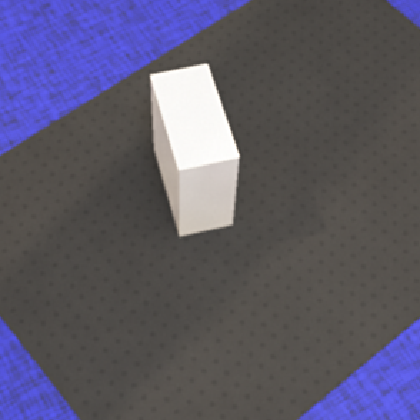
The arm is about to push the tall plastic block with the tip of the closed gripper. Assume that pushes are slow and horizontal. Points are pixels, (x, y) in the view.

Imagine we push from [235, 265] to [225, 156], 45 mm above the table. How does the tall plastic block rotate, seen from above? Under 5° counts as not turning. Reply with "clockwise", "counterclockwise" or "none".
counterclockwise
